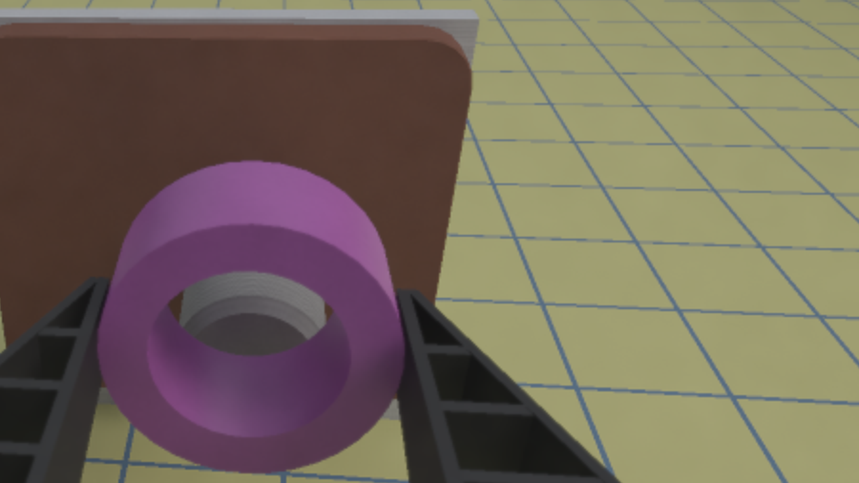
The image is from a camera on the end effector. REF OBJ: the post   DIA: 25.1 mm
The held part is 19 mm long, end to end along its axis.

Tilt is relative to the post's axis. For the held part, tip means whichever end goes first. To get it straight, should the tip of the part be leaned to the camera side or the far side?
Lean it 3° to the camera side.
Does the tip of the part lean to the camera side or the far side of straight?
It leans to the far side, by 3°.
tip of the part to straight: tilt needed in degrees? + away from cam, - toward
-3°
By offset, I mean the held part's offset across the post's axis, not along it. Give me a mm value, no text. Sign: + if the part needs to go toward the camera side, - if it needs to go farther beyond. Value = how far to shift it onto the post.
-19
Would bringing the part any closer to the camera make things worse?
Yes
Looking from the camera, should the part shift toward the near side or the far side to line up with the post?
Far side
